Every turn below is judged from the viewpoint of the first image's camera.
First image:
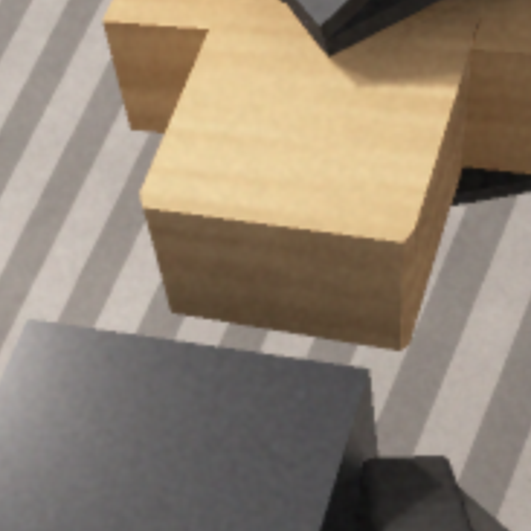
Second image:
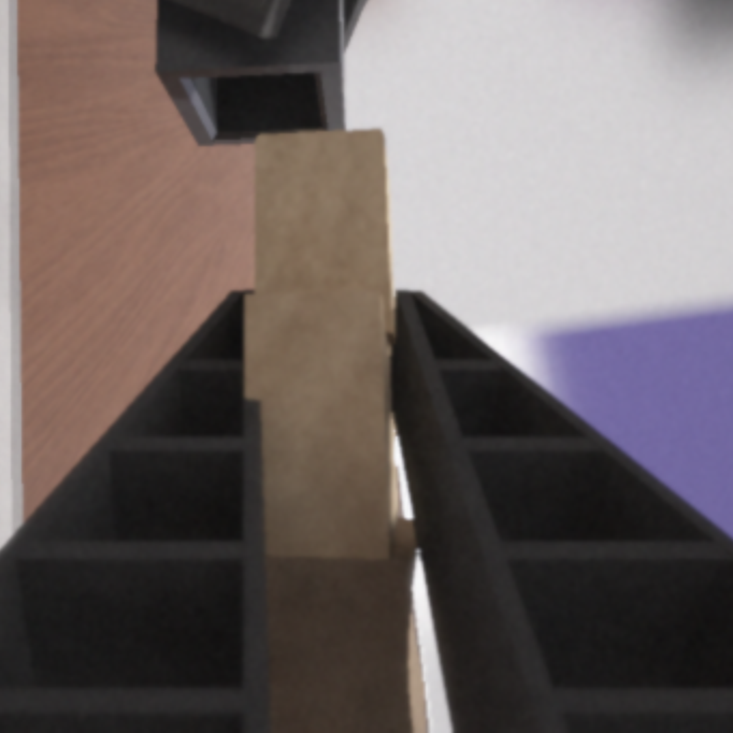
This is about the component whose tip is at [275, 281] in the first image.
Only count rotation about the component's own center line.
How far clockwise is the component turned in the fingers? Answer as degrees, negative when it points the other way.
10
